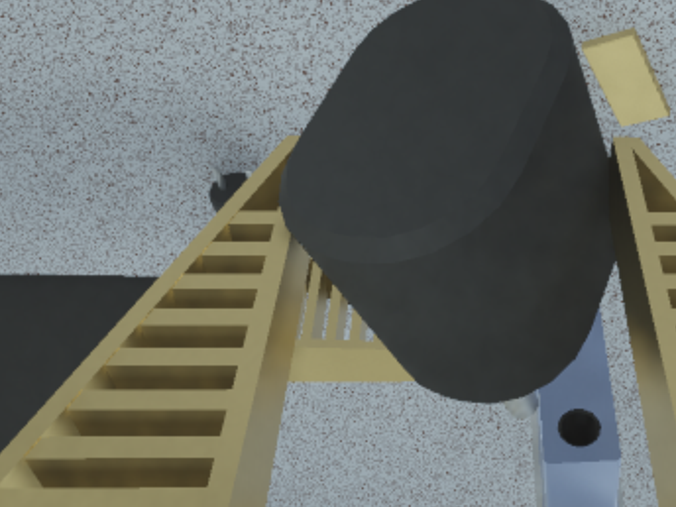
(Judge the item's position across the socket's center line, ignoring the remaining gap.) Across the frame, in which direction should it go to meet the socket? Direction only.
right
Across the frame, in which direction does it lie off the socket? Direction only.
left
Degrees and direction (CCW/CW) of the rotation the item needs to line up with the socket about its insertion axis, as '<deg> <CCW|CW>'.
25.1 CCW
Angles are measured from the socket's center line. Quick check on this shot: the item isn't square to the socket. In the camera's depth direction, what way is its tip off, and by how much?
Away from the camera, 6.8°
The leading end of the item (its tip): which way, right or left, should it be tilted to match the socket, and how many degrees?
Left, 13.2°
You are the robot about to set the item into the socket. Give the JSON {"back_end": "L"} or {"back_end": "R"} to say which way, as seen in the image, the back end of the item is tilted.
{"back_end": "L"}
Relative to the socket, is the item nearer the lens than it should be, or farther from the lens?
Nearer
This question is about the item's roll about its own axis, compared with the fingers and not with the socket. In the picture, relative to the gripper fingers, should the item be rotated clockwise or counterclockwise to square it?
It should be rotated counterclockwise.
